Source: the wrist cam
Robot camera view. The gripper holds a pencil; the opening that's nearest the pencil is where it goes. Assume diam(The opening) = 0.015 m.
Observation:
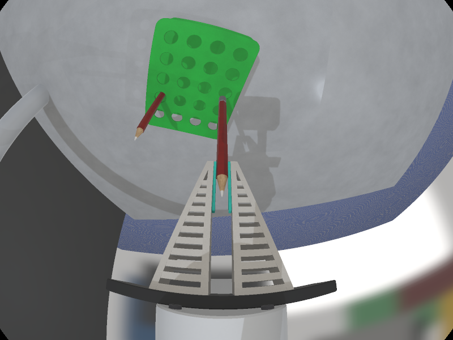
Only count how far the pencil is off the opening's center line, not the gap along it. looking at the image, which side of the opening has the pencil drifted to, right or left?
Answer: left
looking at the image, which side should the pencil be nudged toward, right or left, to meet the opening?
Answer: right
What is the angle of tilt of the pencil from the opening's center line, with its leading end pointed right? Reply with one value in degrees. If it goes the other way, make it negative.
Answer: 0
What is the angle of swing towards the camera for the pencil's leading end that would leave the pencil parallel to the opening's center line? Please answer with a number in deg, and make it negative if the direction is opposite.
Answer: 0
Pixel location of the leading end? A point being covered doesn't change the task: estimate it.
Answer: (222, 98)
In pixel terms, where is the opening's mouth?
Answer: (225, 93)
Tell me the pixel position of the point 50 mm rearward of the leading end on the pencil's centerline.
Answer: (222, 123)
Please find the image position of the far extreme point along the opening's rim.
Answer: (225, 99)
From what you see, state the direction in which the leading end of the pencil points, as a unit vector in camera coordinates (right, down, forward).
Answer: [-0.01, -0.77, 0.64]
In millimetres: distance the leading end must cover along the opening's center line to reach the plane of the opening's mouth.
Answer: Hard to tell at this size: roughly 6 to 27 mm. A closer look would help.
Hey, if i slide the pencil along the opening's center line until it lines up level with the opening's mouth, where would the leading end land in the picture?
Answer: (222, 92)
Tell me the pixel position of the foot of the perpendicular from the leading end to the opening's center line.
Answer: (225, 99)
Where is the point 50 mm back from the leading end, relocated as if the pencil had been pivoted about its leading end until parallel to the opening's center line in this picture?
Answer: (221, 123)
